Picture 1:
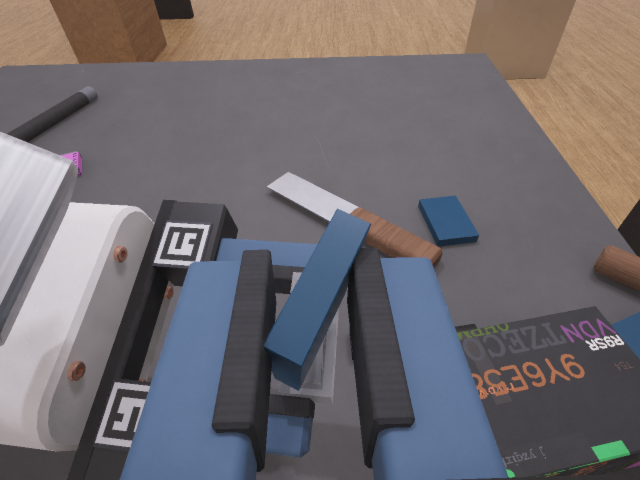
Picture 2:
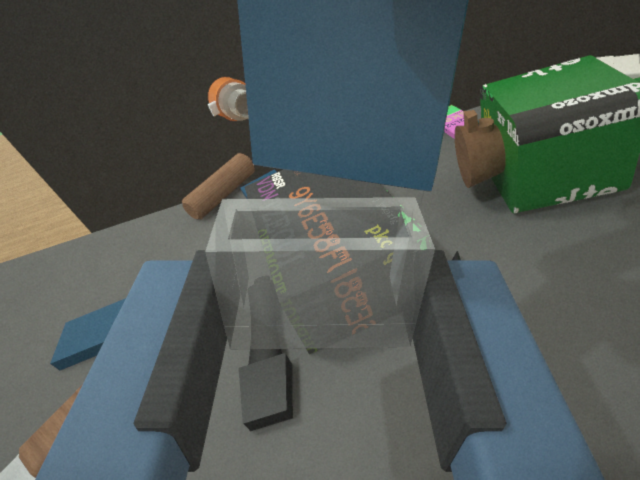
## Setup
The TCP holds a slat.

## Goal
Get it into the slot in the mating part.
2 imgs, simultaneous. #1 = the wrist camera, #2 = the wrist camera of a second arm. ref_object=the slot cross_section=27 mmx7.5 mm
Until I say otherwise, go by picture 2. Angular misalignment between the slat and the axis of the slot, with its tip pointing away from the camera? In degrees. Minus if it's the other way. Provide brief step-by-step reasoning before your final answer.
If it were straight, the slat would be seen about 61° from end-on
It's seen about 67° from end-on
Its tail end leans 67 - 61 = 6° away from the camera, so its tip points towards the camera
Final answer: -6
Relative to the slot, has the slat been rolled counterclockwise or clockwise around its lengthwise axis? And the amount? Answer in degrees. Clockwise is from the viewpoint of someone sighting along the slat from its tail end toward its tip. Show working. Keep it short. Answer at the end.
Across its tip, its midline runs from (262, 157) to (433, 182)
Matched to the slot, that would run from (253, 169) to (431, 169)
So it's rolled about 21° clockwise
Final answer: Clockwise, 21°
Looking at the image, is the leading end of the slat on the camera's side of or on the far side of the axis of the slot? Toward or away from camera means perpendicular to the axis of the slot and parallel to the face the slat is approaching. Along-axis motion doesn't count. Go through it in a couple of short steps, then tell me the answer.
Picture 2: tip at (342, 169), slot at (319, 222)
Picture 1: tip at (311, 335), slot at (310, 329)
Let g be the gap along the axis, d the offset away from picture 2's camera, and s the offset to the right in picture 2
s ≈ 3.3 mm
In picture 2 it looks 7.7 mm out along the axis: 0.8 g + 0.6 d - 0.02 s = 7.7
In picture 1 it looks -0.2 mm across the axis (right is positive): 0.91 d - 0.41 s = -0.2
Solving: g = 8.8 mm, d = 1.3 mm
Final answer: Far side
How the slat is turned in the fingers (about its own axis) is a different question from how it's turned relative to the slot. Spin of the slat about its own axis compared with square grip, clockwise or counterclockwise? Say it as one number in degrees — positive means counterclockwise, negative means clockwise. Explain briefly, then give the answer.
Across its tip, its midline runs from (262, 157) to (433, 182)
Square in the fingers, that would run from (252, 173) to (428, 165)
So it's rolled about 27° clockwise
Final answer: -27
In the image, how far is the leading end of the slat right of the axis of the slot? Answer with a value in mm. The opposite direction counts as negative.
3.3
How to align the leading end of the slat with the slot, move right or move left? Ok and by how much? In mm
Left, 3.3 mm
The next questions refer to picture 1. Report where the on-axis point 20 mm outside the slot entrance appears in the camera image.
(304, 308)
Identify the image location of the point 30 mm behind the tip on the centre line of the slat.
(317, 298)
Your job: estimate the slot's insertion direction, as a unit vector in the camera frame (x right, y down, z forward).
[0.05, 0.46, 0.89]
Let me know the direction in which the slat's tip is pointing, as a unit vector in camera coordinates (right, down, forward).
[-0.06, 0.44, 0.90]
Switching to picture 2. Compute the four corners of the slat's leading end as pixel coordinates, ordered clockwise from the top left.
(253, 165), (271, 150), (436, 173), (431, 192)
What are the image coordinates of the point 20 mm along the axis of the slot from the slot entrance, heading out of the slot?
(319, 93)
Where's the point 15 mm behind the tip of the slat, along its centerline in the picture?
(347, 56)
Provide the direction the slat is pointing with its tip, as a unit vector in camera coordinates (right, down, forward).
[-0.01, 0.84, 0.55]
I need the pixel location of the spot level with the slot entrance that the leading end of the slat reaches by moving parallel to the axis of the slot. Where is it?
(340, 217)
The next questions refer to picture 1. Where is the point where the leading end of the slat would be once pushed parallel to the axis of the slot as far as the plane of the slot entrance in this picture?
(313, 342)
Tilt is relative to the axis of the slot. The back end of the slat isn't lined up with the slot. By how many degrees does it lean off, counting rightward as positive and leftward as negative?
+6°
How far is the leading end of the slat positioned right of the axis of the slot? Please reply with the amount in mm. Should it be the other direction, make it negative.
0.8
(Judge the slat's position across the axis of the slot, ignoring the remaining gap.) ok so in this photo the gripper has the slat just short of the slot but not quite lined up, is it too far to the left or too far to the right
too far to the right
